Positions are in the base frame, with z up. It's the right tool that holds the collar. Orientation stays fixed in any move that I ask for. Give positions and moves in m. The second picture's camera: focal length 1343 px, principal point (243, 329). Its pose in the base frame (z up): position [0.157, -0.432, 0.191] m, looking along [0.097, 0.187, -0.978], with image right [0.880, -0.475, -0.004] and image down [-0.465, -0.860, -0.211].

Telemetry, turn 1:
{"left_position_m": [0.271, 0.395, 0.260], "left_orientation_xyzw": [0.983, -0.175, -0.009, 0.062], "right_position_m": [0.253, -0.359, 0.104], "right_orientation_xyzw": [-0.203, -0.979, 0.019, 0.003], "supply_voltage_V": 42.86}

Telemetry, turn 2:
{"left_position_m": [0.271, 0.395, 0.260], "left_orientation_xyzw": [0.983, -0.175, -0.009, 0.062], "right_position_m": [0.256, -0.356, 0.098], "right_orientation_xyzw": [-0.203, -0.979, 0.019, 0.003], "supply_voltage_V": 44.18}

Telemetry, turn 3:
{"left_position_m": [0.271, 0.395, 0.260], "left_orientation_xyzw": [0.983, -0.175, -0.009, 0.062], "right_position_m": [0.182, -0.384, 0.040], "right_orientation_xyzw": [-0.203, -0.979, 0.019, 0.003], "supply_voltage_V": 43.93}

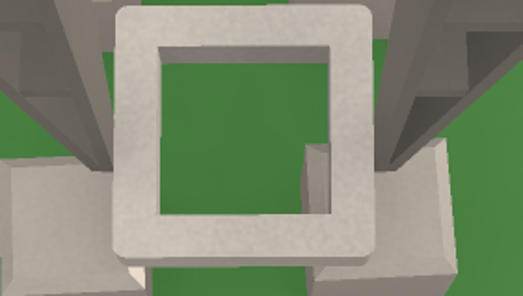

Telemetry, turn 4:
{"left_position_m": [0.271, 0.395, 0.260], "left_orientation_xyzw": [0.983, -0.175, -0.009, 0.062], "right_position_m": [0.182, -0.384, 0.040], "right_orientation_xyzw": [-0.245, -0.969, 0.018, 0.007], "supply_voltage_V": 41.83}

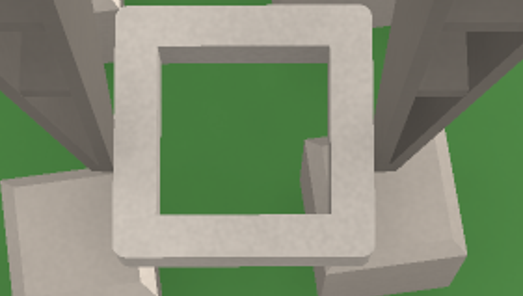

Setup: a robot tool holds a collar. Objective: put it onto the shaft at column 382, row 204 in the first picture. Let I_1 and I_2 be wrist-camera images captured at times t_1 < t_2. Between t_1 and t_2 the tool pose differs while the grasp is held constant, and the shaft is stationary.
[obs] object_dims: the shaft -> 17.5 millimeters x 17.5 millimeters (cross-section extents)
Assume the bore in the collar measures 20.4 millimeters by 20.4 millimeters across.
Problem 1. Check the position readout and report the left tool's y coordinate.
0.395 m
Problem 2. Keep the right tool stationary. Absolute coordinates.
[0.182, -0.384, 0.040]
